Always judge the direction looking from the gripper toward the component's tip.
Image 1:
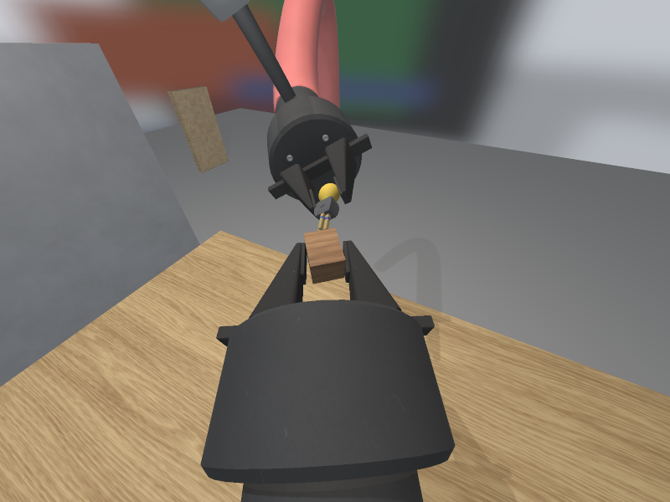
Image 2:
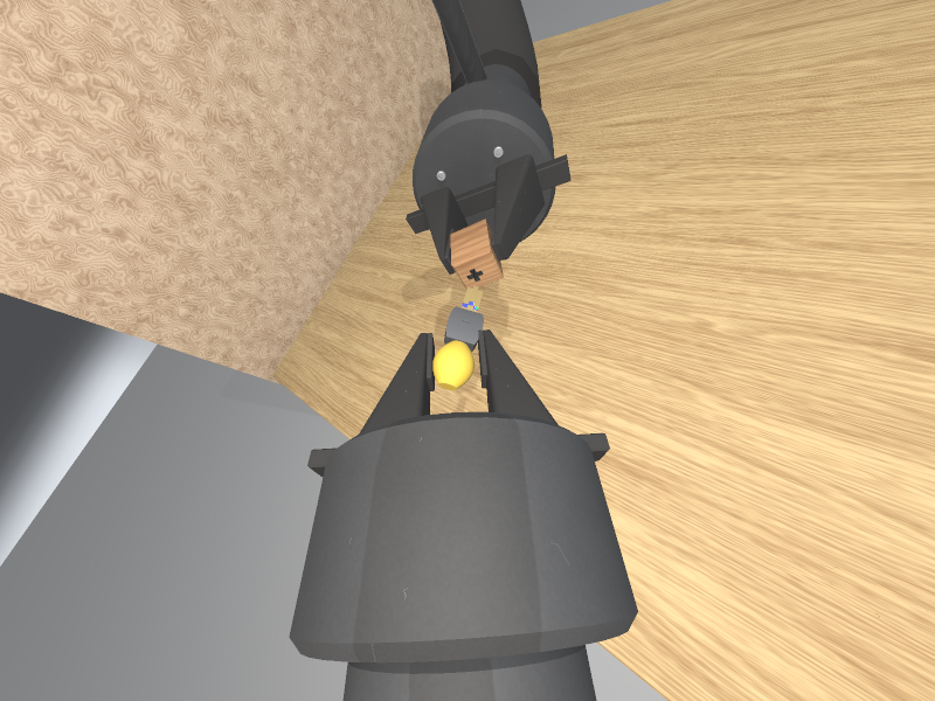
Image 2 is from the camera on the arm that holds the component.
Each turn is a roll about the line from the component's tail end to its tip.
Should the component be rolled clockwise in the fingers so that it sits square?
no
